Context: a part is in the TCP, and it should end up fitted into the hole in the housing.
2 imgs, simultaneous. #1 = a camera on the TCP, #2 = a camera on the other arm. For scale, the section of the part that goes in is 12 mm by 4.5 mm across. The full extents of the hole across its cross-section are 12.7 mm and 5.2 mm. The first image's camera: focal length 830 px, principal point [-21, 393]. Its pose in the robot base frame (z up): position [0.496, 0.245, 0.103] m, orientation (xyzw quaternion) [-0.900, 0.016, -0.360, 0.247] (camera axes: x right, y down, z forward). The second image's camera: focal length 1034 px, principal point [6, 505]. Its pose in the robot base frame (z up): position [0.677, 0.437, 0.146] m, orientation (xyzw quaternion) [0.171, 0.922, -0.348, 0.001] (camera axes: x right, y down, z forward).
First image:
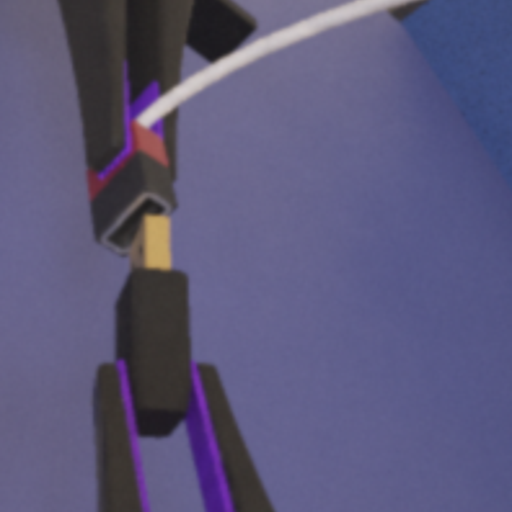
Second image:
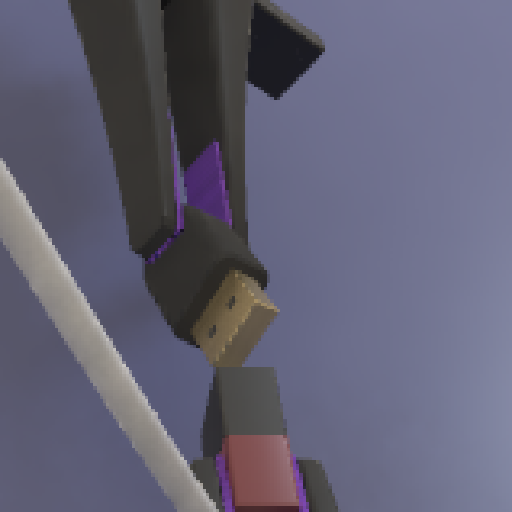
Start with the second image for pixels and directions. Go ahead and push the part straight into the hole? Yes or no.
No. Swing the part's back end 13° right and 15° toward the camera, pivoting on its tip. Turn it 29° clockwise, as seen from its back end. Move the part 3 mm left and 3 mm away from the camera. Then slide it straight in.
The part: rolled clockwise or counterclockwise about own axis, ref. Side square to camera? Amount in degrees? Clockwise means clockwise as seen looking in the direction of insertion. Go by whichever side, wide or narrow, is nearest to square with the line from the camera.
clockwise, 25°
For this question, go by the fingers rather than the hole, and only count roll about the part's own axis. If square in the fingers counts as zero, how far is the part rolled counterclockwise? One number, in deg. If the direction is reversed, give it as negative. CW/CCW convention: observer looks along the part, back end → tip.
-3
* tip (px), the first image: [148, 233]
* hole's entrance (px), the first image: [135, 224]
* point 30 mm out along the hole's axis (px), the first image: [155, 328]
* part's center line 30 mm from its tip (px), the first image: [151, 380]
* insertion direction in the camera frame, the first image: [0.01, -0.74, 0.67]
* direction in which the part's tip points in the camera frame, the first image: [0.06, -0.92, 0.38]
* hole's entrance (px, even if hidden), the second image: [235, 402]
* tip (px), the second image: [245, 339]
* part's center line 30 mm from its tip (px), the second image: [190, 261]
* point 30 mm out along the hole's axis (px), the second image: [214, 266]
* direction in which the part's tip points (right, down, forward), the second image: [0.13, 0.58, -0.80]
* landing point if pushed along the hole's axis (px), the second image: [252, 383]
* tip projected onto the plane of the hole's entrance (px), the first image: [143, 205]
